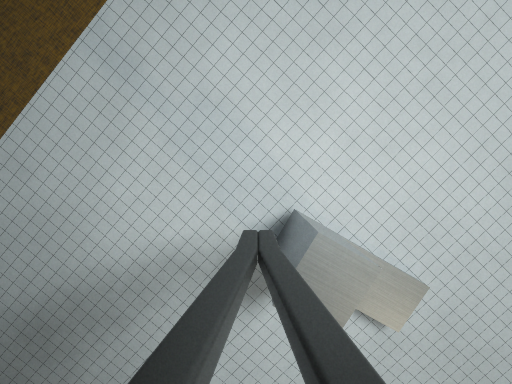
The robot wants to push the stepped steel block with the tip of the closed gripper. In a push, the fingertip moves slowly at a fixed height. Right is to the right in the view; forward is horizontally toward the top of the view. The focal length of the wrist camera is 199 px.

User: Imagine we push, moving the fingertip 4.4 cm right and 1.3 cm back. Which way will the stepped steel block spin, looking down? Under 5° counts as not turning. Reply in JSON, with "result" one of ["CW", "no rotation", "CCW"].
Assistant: {"result": "CW"}

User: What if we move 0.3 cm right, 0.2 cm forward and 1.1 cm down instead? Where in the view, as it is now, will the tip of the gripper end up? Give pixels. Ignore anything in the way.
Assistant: (263, 229)

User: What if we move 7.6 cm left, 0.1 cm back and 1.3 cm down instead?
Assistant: (144, 232)

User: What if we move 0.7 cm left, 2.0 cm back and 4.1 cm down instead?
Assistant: (248, 244)

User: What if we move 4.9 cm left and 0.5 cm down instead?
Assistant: (179, 234)

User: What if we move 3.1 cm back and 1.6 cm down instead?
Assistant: (257, 274)

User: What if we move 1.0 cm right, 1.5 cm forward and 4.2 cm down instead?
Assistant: (270, 202)

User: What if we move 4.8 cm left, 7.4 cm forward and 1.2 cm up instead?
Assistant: (163, 102)
